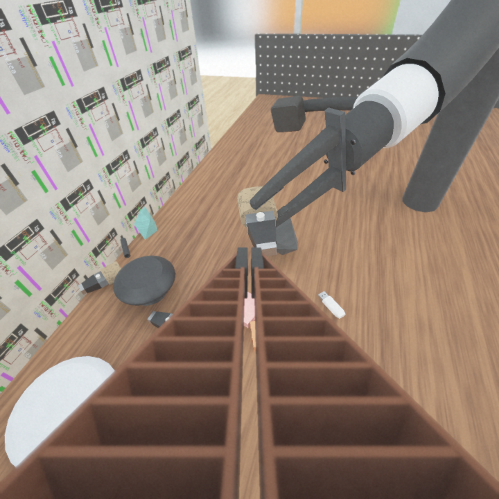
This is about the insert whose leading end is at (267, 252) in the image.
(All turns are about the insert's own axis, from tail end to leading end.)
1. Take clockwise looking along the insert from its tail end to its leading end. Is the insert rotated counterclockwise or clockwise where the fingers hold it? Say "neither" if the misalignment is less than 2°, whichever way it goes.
Counterclockwise
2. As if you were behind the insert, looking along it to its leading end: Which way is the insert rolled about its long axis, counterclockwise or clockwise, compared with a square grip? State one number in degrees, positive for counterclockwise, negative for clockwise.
12
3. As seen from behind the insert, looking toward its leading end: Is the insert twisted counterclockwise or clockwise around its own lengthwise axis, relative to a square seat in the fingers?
Counterclockwise
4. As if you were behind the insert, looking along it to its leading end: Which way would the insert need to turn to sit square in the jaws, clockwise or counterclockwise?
Clockwise
